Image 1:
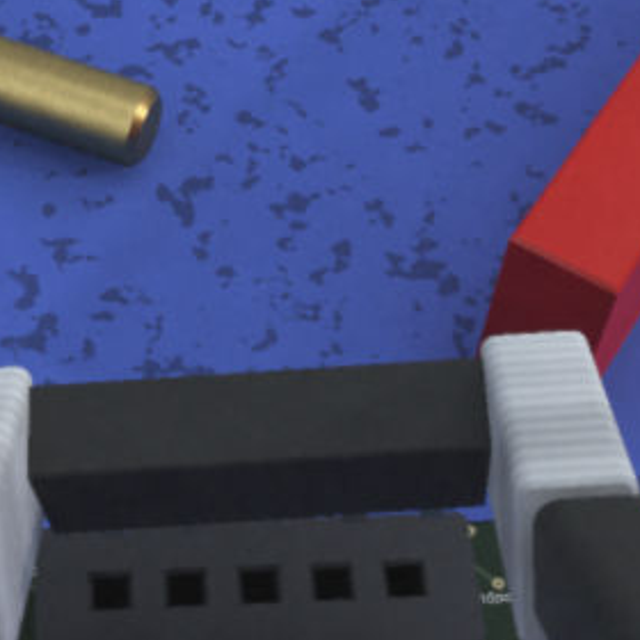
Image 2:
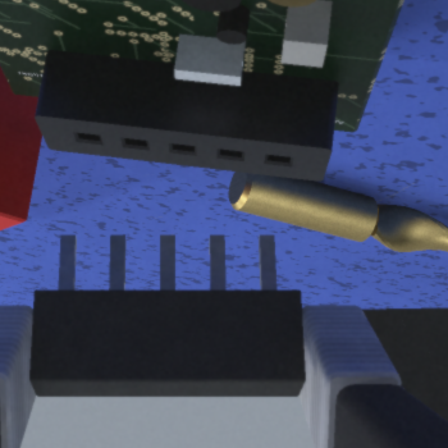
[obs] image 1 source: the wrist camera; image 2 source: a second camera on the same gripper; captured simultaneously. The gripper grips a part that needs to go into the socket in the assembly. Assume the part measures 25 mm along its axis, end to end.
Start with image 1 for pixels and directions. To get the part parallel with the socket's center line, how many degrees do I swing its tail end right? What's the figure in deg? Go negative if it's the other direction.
6
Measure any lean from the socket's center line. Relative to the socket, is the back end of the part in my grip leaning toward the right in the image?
No
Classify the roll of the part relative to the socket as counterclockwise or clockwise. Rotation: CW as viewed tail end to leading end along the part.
Clockwise
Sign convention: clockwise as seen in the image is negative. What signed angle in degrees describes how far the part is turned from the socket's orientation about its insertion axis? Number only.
-2
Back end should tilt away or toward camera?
away
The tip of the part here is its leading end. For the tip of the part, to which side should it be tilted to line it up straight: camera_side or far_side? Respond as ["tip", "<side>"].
["tip", "camera_side"]
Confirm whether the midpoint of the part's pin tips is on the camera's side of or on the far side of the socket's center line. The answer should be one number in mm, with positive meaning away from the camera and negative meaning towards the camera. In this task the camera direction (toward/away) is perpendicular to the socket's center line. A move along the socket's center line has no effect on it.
-0.4
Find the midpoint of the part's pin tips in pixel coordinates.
(274, 516)
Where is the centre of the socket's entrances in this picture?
(259, 584)
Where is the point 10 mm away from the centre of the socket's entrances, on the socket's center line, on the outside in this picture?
(266, 539)
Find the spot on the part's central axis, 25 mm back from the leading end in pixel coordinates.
(257, 416)
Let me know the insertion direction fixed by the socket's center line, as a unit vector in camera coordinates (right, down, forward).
[-0.11, 0.58, 0.81]
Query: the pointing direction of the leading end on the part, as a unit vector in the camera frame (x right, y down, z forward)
[0.02, 0.45, 0.89]
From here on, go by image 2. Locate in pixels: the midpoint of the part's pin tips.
(167, 237)
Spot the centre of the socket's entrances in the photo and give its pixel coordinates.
(182, 149)
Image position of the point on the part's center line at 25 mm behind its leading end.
(167, 388)
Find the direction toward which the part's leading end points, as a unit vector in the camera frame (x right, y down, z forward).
[0.00, -0.92, 0.40]
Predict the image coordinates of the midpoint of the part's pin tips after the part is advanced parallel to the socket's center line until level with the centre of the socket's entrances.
(180, 148)
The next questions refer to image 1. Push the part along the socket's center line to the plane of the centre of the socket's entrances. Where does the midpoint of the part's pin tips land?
(263, 588)
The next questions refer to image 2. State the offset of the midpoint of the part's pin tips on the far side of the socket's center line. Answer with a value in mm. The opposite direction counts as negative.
-0.5
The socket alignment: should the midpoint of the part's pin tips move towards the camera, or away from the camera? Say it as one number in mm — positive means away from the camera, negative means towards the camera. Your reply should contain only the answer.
0.5
